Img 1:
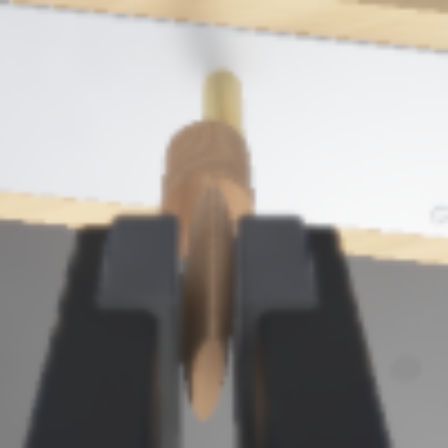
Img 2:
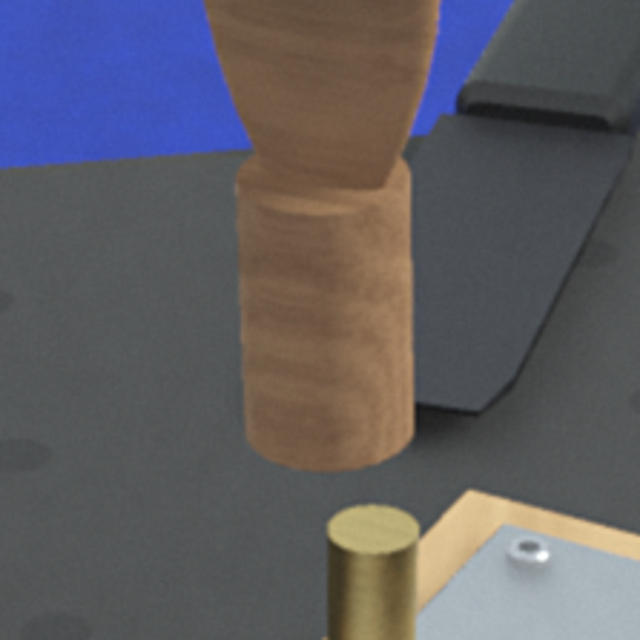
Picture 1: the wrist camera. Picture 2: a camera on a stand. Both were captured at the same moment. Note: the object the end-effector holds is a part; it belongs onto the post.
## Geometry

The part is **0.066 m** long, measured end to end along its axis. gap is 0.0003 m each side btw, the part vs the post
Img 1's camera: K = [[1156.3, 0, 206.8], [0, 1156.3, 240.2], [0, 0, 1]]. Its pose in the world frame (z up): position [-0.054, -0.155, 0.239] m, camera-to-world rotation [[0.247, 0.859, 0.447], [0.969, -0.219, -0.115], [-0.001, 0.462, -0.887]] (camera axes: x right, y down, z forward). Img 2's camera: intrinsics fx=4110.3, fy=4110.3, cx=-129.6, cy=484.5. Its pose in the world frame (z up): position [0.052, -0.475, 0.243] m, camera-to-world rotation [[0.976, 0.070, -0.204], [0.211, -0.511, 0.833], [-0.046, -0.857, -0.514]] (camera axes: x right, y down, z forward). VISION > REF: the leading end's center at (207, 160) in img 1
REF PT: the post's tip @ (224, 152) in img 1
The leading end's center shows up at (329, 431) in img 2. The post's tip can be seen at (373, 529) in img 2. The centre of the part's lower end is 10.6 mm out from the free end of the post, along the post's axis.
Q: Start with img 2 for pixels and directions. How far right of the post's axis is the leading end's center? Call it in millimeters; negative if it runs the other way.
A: -3.9
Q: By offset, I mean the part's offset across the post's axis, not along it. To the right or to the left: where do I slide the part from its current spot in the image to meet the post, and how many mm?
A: To the right, 3.9 mm
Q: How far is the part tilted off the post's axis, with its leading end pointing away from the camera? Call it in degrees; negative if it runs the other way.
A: -1
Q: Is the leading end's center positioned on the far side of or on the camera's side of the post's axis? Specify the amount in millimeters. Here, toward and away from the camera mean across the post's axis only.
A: 1.6 mm to the camera's side
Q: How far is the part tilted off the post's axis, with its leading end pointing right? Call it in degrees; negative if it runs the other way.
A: 2
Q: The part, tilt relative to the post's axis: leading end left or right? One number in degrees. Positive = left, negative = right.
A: -2
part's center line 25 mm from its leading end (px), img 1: (207, 224)
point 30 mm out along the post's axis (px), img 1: (226, 231)
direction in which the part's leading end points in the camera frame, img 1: [0.00, -0.43, 0.90]
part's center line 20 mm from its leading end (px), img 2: (323, 220)
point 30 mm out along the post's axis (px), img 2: (379, 219)
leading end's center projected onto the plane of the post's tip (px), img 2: (328, 538)
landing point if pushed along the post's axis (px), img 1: (207, 135)
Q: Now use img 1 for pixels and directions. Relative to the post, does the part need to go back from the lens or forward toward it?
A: Back from the lens, 3.1 mm.
